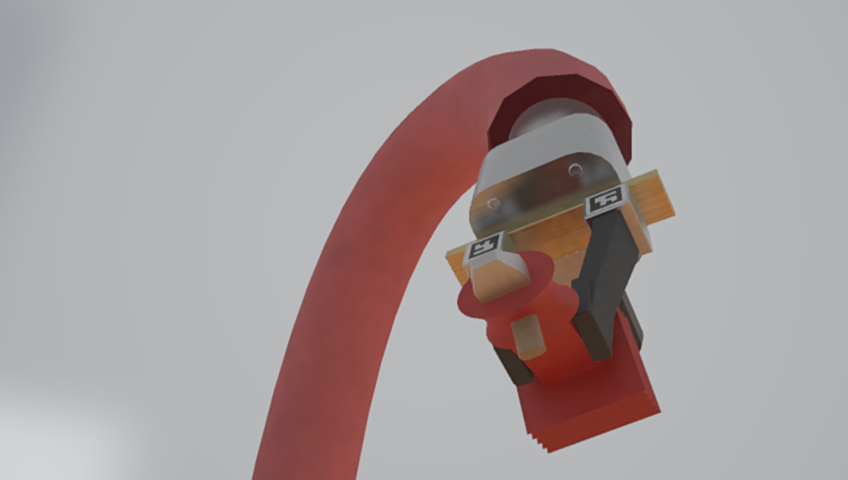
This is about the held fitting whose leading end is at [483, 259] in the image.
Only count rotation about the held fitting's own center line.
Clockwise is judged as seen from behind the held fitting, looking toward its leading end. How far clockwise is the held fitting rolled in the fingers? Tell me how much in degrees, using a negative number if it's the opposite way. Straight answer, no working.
+5

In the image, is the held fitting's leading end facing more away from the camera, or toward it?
Toward

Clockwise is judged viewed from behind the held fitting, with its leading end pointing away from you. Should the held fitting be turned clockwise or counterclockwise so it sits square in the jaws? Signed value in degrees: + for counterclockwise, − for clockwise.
+5

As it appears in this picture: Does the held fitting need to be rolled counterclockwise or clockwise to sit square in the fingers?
Clockwise
